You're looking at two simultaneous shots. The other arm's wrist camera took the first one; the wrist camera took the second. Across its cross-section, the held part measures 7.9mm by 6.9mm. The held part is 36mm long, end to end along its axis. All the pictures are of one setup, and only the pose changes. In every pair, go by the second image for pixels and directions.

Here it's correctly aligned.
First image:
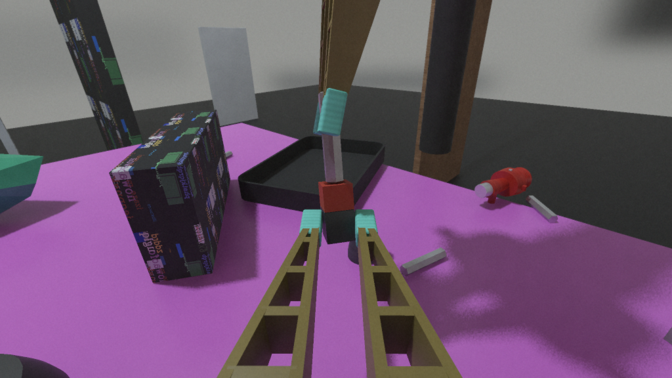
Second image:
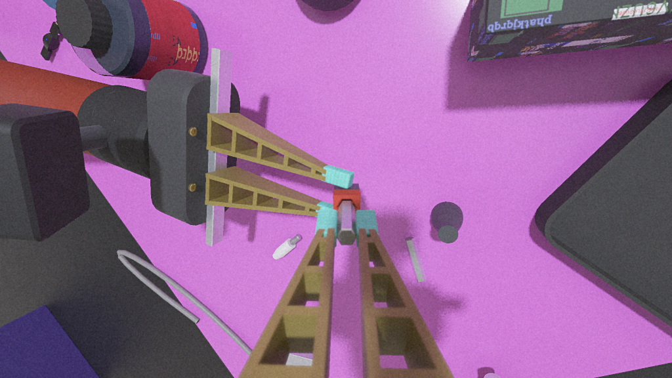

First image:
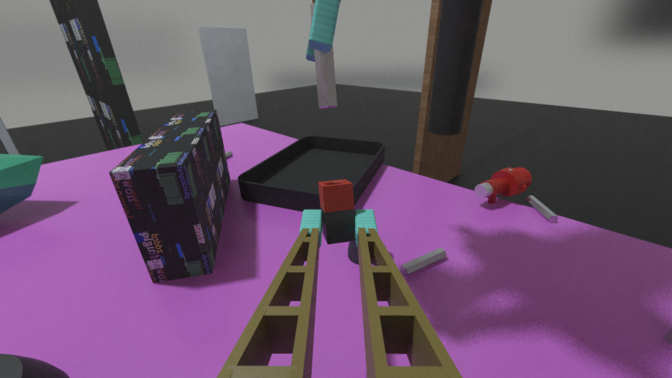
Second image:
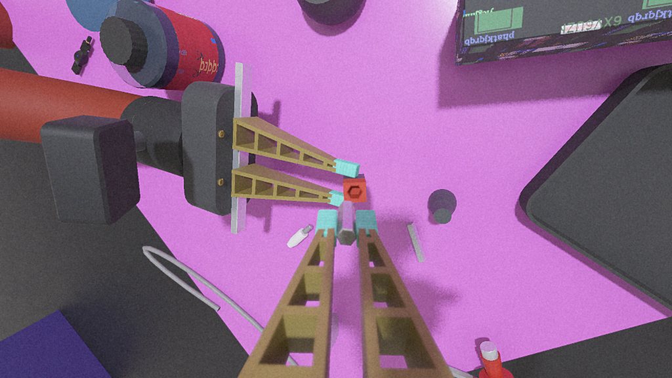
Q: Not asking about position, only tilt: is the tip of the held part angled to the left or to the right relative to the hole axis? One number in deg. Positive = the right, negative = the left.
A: 0.0
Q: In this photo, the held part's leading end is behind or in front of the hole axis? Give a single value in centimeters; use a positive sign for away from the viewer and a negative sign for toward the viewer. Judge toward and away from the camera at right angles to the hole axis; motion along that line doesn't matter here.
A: -0.11
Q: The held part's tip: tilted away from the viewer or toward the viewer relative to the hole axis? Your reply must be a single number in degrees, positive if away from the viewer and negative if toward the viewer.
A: 0.0
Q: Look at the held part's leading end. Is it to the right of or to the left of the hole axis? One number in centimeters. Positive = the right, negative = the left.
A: -0.47
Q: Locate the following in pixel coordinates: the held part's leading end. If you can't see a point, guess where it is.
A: [346, 207]

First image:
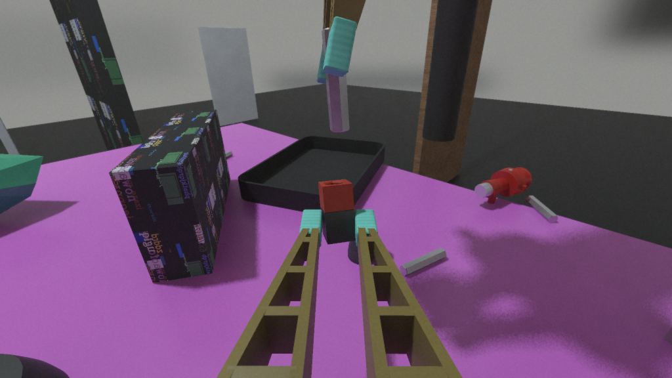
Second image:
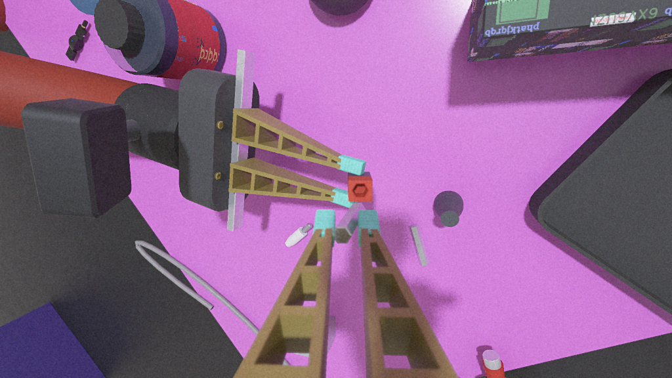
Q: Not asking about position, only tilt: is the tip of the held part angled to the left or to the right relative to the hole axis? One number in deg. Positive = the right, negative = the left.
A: 11.6
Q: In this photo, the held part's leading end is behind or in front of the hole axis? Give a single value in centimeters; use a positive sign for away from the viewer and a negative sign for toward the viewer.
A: 0.31
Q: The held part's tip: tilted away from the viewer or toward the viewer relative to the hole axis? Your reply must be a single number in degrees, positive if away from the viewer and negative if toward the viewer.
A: 4.1
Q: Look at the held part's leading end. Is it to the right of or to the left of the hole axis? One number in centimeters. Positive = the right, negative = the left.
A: -0.24
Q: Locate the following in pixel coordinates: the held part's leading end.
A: [357, 209]

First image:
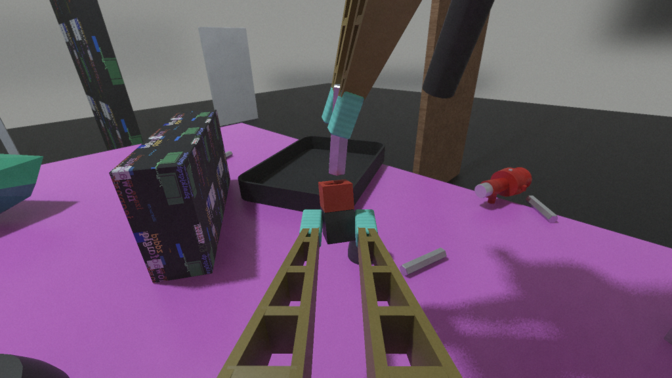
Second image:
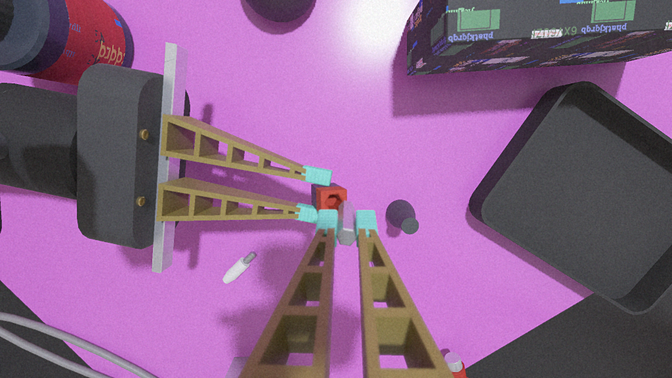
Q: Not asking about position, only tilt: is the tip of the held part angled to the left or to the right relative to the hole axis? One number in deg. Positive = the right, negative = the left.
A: 18.5
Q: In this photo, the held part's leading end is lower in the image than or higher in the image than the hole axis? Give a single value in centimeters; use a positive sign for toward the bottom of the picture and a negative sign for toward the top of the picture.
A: 0.21
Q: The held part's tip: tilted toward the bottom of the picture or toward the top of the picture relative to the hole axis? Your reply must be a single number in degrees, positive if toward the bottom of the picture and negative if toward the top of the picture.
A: -5.2
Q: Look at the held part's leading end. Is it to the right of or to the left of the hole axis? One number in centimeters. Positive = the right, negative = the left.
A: 0.53
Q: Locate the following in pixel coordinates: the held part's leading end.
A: [346, 207]

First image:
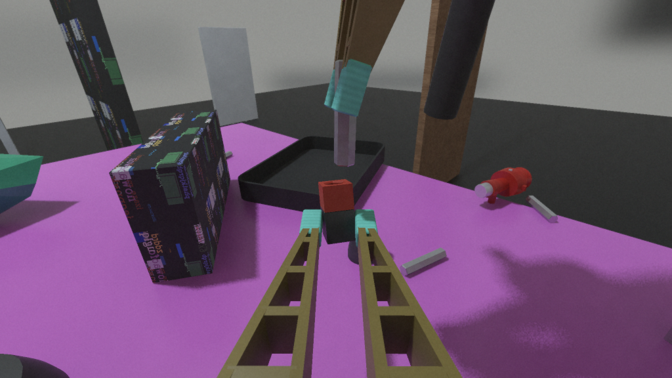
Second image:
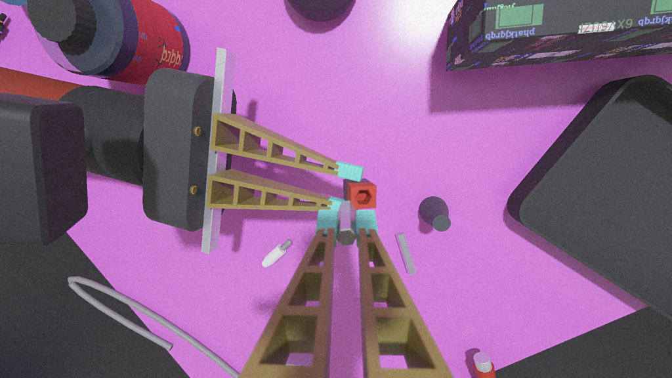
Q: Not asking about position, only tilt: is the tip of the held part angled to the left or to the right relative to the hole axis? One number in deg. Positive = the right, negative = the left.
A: 10.5
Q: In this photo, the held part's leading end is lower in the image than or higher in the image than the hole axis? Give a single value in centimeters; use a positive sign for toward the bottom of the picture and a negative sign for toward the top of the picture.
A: 0.25
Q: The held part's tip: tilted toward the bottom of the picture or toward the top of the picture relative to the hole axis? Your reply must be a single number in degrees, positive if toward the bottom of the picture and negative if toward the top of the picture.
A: -3.4
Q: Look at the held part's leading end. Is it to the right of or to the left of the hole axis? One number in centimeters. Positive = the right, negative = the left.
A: -1.07
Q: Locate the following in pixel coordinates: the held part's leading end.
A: [346, 207]
